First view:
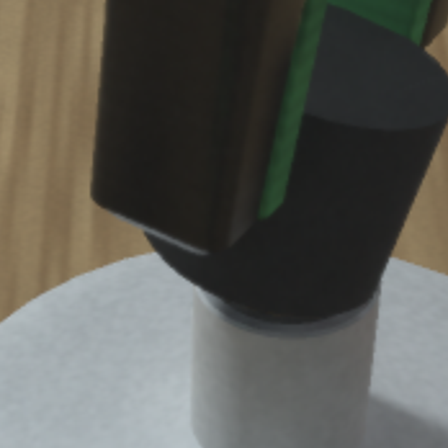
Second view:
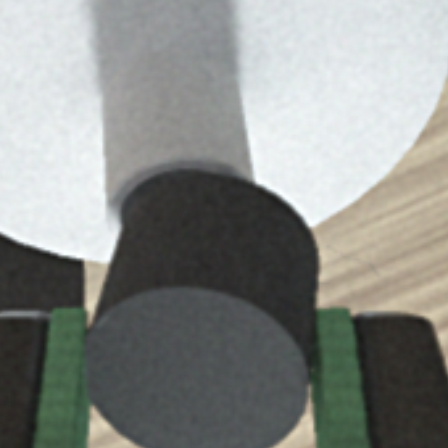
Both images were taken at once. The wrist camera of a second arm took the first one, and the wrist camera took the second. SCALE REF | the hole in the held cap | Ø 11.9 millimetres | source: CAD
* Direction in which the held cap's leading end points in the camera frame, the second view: [0.13, -0.45, 0.88]
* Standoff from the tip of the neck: 3.5 mm
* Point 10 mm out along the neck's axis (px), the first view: [296, 138]
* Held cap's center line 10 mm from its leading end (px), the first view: [312, 98]
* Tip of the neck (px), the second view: [182, 214]
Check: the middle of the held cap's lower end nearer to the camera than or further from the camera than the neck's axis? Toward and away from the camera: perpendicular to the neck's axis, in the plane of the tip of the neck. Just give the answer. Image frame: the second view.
Further
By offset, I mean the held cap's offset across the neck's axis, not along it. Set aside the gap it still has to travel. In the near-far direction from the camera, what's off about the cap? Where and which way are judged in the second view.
It's too far from the camera.
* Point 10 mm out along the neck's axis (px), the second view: [193, 322]
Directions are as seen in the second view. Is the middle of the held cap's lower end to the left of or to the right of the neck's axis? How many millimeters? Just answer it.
Right, 2.2 mm
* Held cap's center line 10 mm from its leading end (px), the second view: [199, 351]
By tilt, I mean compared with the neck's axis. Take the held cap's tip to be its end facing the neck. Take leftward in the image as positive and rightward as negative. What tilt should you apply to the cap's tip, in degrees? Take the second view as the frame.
12°
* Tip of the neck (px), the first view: [287, 274]
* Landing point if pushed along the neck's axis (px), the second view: [213, 220]
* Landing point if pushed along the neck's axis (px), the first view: [255, 290]
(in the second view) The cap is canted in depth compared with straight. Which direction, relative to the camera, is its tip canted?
Away from the camera
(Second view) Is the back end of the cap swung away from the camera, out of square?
No
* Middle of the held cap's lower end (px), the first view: [258, 245]
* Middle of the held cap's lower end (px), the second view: [218, 256]
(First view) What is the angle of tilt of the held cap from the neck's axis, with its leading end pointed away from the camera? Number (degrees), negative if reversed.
-7
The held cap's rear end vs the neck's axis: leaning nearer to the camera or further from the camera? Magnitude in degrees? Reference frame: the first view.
Further, 7 deg
